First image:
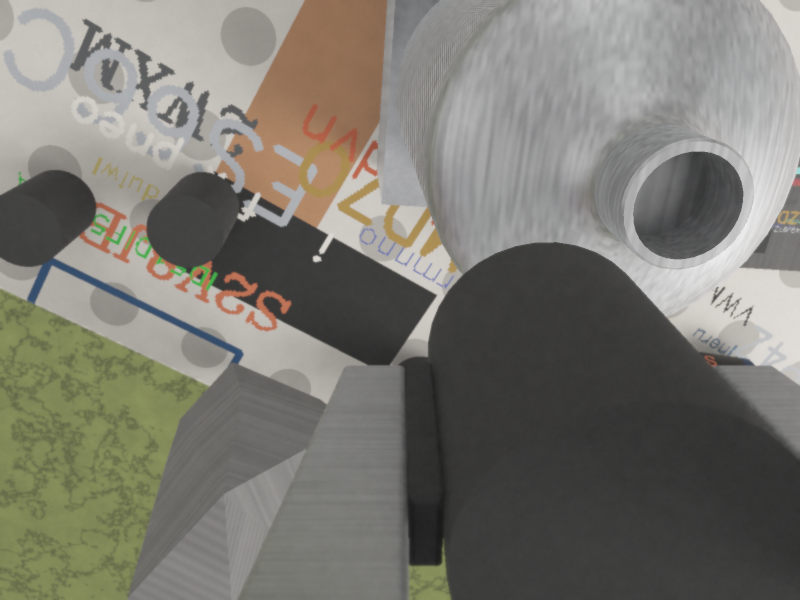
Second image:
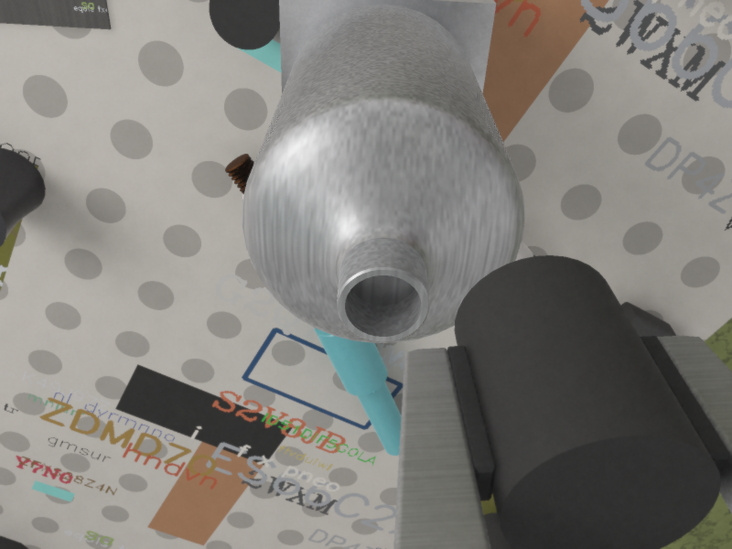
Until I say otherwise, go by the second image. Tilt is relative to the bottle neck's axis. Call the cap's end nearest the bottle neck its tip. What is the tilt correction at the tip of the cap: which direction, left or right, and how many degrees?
Right, 3°
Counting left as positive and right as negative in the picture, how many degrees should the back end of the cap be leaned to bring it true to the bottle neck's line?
3°
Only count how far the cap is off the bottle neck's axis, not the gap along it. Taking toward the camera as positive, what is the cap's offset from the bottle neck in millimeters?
6.2 mm
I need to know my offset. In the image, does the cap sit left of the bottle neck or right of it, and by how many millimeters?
Right of it, 23.4 mm
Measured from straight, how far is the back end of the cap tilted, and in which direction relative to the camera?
2°, away from the camera
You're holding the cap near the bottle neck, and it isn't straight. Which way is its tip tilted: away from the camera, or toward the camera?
toward
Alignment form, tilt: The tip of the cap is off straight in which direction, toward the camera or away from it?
The tip is off straight by 2° toward the camera.
